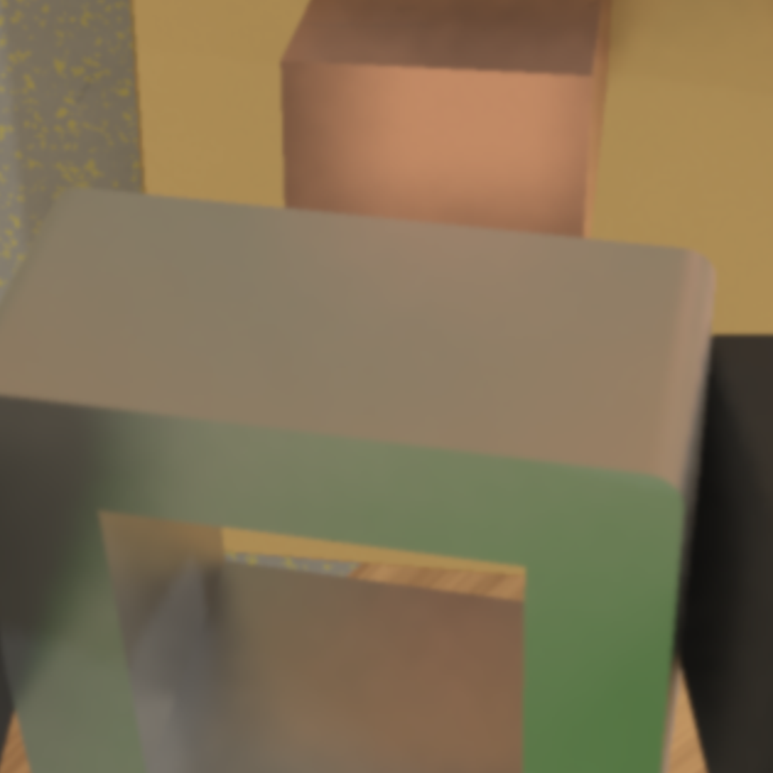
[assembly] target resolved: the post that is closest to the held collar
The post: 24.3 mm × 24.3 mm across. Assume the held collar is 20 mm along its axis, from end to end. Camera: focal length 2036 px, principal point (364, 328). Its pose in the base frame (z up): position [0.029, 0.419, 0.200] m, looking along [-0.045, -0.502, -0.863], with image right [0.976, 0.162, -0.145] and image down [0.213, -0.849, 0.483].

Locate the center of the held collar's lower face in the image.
(386, 458)
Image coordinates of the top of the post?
(432, 210)
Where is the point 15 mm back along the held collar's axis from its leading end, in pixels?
(338, 619)
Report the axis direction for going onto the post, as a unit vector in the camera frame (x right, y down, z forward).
[0.15, -0.48, 0.86]
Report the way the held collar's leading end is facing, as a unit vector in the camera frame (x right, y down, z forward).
[0.22, -0.64, 0.74]
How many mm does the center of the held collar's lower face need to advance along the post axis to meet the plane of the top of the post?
28.3 mm
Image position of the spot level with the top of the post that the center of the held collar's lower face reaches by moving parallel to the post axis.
(433, 272)
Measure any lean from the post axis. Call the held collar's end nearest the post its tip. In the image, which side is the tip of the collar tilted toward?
Right
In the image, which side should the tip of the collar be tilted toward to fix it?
Left
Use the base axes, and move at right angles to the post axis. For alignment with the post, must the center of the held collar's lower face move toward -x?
yes
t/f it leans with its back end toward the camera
false
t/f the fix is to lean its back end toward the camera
true
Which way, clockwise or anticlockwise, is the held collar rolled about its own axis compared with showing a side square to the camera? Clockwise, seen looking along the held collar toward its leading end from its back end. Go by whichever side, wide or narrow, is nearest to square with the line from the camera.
anticlockwise
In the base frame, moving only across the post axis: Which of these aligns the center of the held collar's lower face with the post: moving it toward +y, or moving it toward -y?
+y
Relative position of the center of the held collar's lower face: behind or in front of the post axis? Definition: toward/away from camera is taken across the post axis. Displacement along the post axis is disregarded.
behind
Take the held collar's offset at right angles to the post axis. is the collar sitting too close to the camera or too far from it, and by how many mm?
too far from the camera, 5.5 mm
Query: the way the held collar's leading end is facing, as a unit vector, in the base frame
[0.04, 0.21, -0.98]
